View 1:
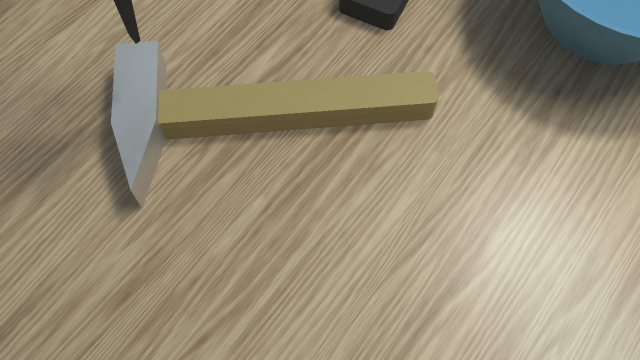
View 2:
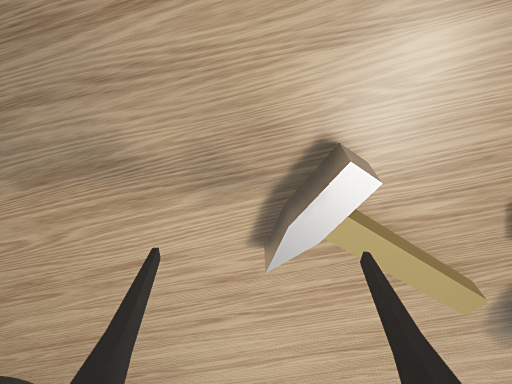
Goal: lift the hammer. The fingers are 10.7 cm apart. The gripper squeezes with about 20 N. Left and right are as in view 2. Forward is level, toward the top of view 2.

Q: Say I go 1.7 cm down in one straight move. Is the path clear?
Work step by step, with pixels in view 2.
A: Path of the gripper's tip: (261, 254) to (260, 233)
Height above the table: 6.6 cm to 4.8 cm
Nothing is in the way.
Answer: Yes
